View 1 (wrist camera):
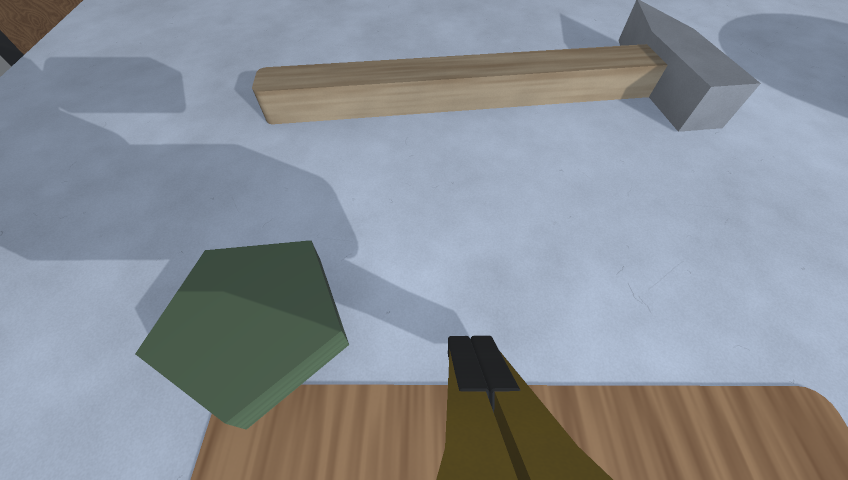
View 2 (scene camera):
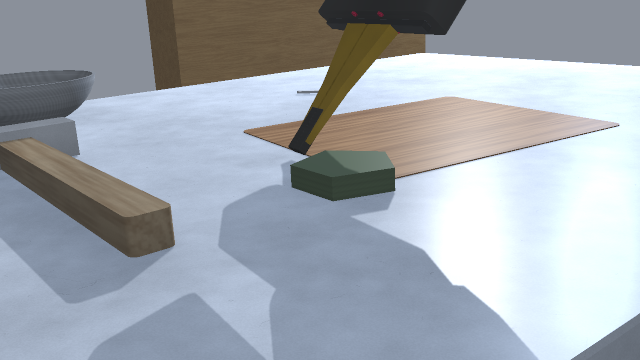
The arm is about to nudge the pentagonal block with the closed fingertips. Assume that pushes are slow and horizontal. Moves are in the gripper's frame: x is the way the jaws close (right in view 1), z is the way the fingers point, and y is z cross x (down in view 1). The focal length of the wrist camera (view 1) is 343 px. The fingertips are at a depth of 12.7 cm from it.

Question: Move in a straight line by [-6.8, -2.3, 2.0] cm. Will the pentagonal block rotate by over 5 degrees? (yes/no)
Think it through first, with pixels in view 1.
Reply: The push goes from [470, 345] to [302, 273].
In view 1, it goes mostly left.
The center of mass is at [254, 319].
The push's line passes above the center of mass.
Pushing left, above the center of mass, turns it counterclockwise.
Answer: yes
